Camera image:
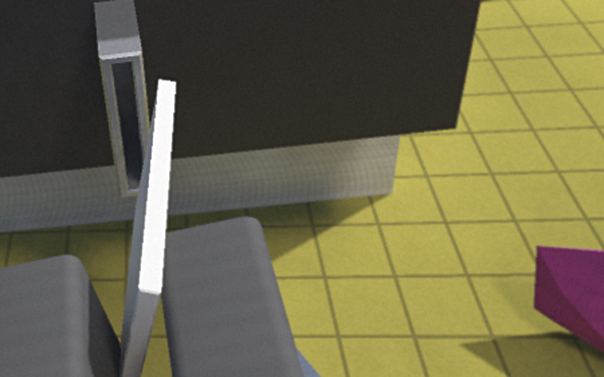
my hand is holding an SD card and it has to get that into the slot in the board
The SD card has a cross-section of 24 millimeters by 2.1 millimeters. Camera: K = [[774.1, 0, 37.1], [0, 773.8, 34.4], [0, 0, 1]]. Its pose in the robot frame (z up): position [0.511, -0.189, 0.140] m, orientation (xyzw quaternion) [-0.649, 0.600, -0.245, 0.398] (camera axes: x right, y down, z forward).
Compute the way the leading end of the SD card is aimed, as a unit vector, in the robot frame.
[1.00, -0.02, -0.01]
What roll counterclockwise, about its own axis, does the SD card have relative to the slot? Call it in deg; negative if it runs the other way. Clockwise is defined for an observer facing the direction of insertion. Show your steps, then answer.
Across its leading end, its midline runs from [146, 145] to [162, 148]
Matched to the slot, that would run from [146, 147] to [162, 147]
So it's rolled about 12° clockwise
=> -12
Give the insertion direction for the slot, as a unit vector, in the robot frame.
[0.99, 0.15, 0.00]
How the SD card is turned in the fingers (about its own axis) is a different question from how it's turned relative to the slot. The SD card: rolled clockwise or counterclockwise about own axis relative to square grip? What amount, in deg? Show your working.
Across its leading end, its midline runs from [146, 145] to [162, 148]
Square in the fingers, that would run from [146, 148] to [161, 146]
So it's rolled about 22° clockwise
=> 22° clockwise
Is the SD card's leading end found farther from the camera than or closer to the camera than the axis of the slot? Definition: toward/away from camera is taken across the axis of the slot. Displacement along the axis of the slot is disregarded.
closer
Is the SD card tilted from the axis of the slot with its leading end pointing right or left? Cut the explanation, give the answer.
right
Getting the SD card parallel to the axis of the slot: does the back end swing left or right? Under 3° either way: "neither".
right
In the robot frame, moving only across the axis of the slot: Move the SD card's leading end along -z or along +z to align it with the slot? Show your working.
Move right ≈ -3.1 mm, along [0.15, -0.99, 0.02]
Move farther from the camera ≈ 2.1 mm, along [0.00, -0.02, -1.00]
z: -3.1 × 0.02 + 2.1 × -1.0 = -2.2 mm
=> -z
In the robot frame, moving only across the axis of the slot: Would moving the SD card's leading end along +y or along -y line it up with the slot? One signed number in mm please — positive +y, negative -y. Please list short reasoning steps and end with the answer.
Move right ≈ -3.1 mm, along [0.15, -0.99, 0.02]
Move farther from the camera ≈ 2.1 mm, along [0.00, -0.02, -1.00]
y: -3.1 × -0.99 + 2.1 × -0.02 = 3.0 mm
=> +3.0
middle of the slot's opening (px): [129, 131]
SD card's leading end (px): [154, 147]
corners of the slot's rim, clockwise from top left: [111, 65], [131, 63], [146, 189], [128, 191]
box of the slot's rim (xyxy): [111, 63, 146, 191]
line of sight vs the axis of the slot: 42°
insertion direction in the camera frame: [0.01, -0.57, 0.82]
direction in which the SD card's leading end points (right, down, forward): [0.19, -0.58, 0.79]
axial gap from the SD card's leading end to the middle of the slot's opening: 6.2 mm
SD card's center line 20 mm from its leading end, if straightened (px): [173, 266]
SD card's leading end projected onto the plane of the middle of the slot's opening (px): [149, 117]
